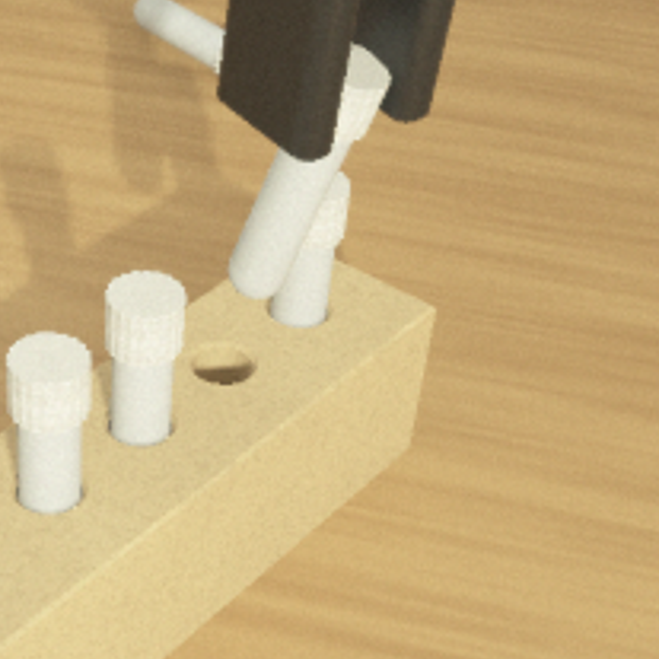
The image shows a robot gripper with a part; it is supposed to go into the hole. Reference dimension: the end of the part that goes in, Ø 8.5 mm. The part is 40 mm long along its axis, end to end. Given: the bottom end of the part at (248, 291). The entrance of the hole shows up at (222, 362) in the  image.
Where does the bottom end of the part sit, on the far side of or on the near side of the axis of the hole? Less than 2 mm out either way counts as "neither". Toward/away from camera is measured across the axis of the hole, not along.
Far side
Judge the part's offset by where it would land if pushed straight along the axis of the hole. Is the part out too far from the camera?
Yes
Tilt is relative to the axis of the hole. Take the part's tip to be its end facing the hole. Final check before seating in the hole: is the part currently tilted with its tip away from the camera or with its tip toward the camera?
It is tilted with its tip 3° away from the camera.
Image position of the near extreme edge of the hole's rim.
(220, 381)
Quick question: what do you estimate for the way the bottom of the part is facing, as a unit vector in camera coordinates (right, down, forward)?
[-0.27, 0.65, 0.71]
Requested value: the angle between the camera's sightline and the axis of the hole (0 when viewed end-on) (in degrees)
52 deg
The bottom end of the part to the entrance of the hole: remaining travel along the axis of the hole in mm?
10.1 mm
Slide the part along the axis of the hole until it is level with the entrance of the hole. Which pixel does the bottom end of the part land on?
(242, 345)
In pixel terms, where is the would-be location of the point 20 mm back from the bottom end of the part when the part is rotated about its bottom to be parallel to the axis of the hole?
(259, 172)
